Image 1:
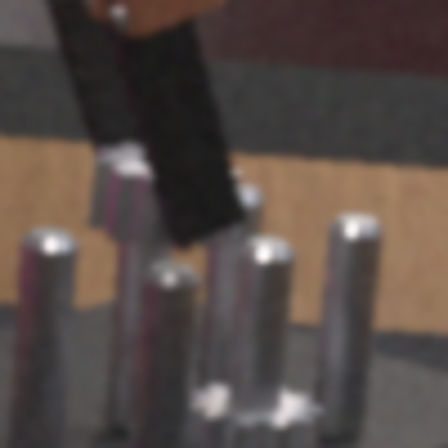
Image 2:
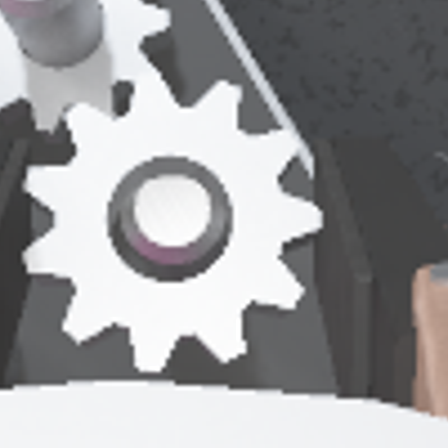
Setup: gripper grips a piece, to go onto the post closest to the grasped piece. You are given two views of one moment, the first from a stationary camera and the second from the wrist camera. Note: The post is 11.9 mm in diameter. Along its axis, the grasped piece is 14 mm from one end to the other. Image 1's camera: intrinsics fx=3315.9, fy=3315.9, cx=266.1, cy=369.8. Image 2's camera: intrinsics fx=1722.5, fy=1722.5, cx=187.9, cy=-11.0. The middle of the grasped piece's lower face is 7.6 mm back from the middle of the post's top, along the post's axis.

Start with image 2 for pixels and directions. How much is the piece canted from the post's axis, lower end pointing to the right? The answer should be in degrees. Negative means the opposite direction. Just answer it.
-1

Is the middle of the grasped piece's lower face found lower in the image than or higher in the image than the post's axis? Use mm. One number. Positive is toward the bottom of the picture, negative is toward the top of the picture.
3.4

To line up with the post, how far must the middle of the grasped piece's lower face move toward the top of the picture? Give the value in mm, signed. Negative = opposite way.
3.4

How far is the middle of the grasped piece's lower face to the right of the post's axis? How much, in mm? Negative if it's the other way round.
0.1
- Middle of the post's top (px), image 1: [172, 268]
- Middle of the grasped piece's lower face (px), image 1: [159, 231]
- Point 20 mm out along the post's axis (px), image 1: [179, 170]
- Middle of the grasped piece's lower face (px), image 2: [171, 235]
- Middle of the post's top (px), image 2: [172, 208]
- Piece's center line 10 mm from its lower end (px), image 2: [170, 223]
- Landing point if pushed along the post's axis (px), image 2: [173, 240]
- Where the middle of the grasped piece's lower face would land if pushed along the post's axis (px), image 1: [156, 268]

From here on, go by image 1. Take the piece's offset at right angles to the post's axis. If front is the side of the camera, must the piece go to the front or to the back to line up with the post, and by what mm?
To the back, 1.4 mm.

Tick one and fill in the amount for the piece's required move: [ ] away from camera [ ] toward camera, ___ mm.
Away from camera, 1.4 mm
